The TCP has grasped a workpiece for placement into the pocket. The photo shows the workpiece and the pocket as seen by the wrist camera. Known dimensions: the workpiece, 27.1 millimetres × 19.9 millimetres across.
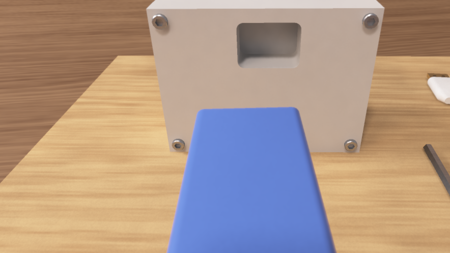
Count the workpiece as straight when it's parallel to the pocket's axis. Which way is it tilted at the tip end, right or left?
left

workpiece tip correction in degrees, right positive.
3

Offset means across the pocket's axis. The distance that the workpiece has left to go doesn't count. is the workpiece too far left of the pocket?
yes

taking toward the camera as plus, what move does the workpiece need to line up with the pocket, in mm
-2.4 mm
